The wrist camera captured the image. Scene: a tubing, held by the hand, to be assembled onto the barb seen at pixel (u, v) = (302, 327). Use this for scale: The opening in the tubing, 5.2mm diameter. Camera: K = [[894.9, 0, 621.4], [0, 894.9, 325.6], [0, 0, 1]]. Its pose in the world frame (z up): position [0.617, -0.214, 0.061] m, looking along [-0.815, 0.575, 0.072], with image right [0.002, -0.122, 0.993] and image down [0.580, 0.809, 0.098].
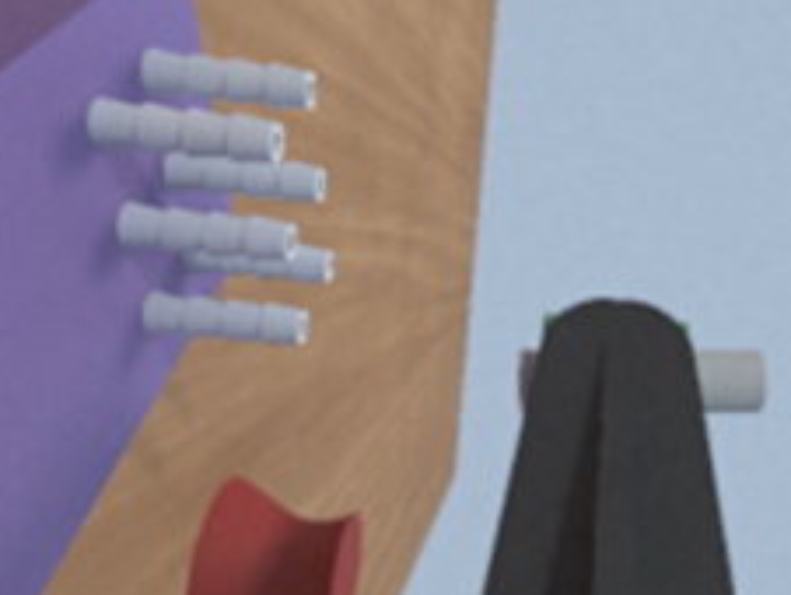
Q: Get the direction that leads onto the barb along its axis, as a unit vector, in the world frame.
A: [0.00, 0.00, -1.00]
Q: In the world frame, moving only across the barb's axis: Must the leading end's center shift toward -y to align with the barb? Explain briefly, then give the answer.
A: Move toward the bottom of the picture ≈ -4.1 mm, along [0.62, 0.78, 0.00]
Move away from the viewer ≈ -11.8 mm, along [-0.78, 0.62, 0.00]
y: -4.1 × 0.78 + -11.8 × 0.62 = -10.5 mm
Answer: Yes
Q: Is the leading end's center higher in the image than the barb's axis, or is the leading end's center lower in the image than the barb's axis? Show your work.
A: Leading end at (520,381), barb at (302,327)
Gap along the axis ≈ 25.0 mm
Pushed straight on, it lands at (324,363)
Its miss has a component of 33.4 px toward the bottom of the picture
Scale that way ≈ 8.25 px/mm
Offset = 33.4 / 8.25 = 4.0 mm
Answer: Lower
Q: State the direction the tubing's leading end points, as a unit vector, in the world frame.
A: [0.13, 0.02, -0.99]
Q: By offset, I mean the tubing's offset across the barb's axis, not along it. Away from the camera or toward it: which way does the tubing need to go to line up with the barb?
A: toward
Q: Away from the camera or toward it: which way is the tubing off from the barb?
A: away
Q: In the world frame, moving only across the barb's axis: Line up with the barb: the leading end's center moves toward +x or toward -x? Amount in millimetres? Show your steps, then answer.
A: Move toward the bottom of the picture ≈ -4.1 mm, along [0.62, 0.78, 0.00]
Move away from the viewer ≈ -11.8 mm, along [-0.78, 0.62, 0.00]
x: -4.1 × 0.62 + -11.8 × -0.78 = 6.7 mm
Answer: 6.7 mm +x
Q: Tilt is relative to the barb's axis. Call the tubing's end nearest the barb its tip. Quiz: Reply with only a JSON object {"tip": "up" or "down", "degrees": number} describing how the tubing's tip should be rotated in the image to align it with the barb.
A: {"tip": "up", "degrees": 5}
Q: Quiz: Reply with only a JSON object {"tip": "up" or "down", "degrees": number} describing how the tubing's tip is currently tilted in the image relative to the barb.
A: {"tip": "down", "degrees": 5}
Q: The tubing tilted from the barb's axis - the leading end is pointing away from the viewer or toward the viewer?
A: Toward
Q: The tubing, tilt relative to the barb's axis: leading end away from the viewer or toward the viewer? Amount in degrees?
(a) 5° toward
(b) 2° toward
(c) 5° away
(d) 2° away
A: a
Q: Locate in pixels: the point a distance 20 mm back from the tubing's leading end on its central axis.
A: (670,381)
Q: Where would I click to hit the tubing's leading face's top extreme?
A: (520,349)
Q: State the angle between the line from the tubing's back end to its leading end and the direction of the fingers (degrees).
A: 97
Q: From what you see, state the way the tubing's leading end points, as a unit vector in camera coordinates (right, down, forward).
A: [-0.99, -0.01, -0.17]
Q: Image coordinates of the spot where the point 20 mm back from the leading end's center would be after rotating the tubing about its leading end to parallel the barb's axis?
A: (672,395)
